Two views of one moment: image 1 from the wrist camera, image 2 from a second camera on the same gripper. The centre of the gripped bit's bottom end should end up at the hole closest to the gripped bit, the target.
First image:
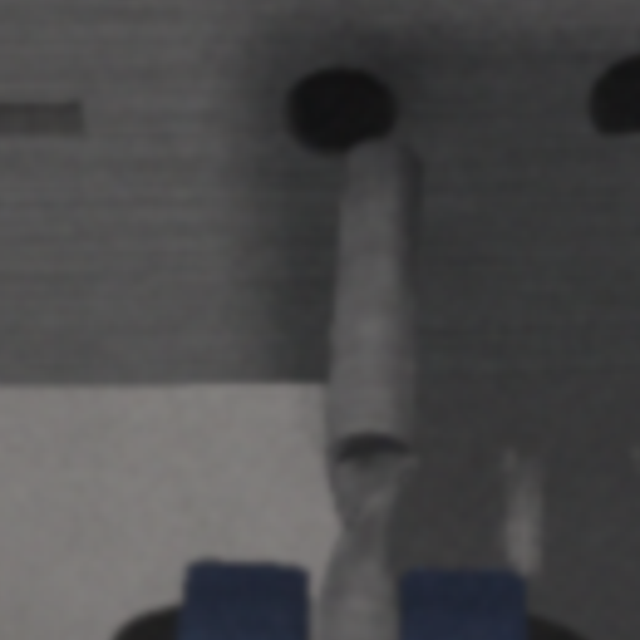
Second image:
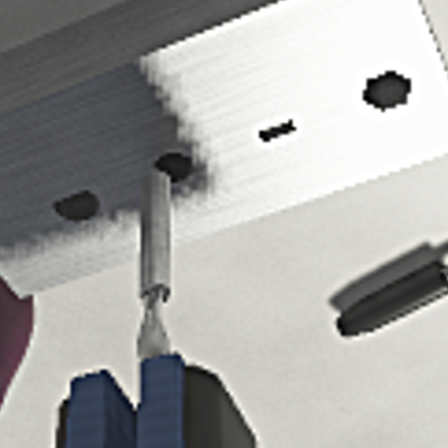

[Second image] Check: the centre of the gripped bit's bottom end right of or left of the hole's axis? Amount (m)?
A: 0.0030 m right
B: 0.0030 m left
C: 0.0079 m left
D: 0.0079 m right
B
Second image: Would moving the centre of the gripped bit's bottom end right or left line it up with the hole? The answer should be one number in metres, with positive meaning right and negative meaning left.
+0.0030
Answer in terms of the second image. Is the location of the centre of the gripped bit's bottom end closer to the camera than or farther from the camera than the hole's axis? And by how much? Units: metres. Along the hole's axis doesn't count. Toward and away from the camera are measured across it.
closer, 0.0004 m
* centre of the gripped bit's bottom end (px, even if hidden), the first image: (383, 164)
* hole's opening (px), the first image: (342, 114)
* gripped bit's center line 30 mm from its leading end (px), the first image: (368, 529)
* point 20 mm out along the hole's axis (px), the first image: (325, 340)
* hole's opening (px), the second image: (173, 169)
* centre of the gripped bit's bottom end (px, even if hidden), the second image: (156, 179)
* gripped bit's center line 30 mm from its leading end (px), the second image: (154, 320)
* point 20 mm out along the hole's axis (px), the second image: (174, 256)
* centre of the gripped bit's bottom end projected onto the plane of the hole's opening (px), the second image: (156, 167)
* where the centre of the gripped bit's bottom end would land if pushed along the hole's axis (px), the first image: (385, 134)
